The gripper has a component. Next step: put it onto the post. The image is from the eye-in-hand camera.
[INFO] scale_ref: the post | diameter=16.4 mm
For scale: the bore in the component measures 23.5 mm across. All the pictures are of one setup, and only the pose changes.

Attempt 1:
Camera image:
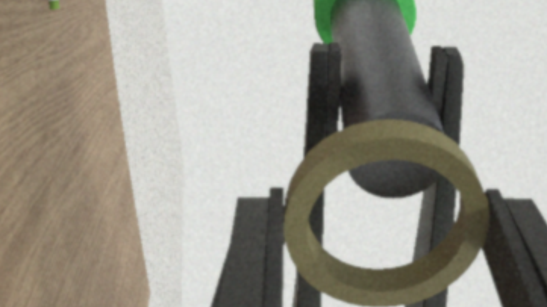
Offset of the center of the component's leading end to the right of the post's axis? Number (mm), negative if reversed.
-3.5

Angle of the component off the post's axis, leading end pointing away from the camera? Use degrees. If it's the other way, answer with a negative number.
3

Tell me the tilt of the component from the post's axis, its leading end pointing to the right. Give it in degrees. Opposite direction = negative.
-1

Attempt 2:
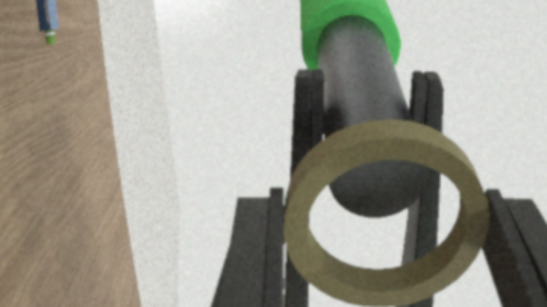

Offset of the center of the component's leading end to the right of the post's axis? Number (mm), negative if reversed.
0.0

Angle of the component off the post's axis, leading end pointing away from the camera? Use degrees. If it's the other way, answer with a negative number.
0

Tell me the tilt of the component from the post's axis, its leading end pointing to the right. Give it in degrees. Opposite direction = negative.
0

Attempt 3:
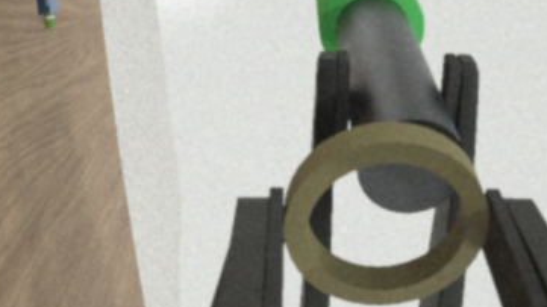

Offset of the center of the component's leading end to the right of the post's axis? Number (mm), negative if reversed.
-5.4

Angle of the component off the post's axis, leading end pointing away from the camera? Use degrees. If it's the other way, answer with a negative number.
-2

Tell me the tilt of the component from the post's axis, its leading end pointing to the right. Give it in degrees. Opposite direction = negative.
0

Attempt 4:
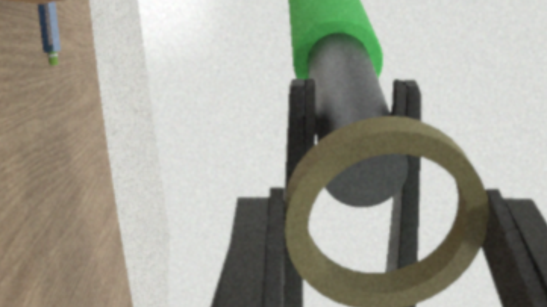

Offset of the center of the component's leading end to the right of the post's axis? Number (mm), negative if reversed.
1.5

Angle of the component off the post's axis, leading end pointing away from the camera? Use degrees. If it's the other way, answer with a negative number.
2

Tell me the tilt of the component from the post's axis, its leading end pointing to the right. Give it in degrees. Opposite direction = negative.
-2

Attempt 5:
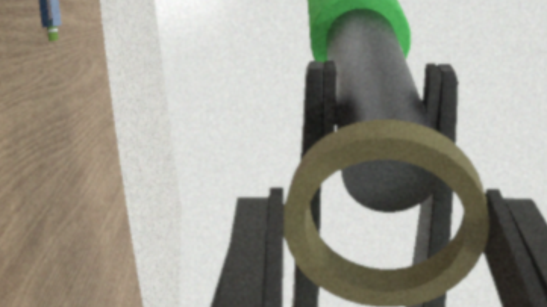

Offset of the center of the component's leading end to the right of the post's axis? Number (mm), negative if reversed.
-2.2

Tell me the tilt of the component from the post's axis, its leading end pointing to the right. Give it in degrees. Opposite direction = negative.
7
